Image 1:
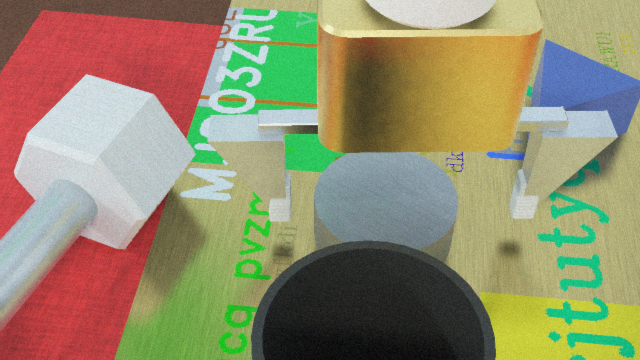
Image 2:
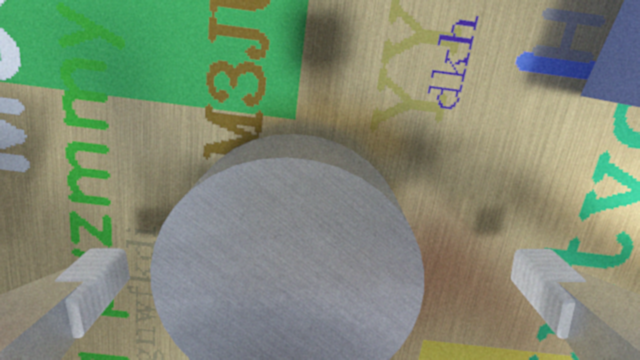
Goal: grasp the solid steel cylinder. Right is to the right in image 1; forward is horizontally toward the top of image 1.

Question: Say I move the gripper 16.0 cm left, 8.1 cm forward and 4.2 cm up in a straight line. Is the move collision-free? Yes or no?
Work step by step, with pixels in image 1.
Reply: Path of the gripper's tip: [401, 212] to [77, 35]
Height above the table: 1.4 cm to 5.7 cm
After 3.4 cm, a finger hits the solid steel cylinder at [448, 177].
Answer: No
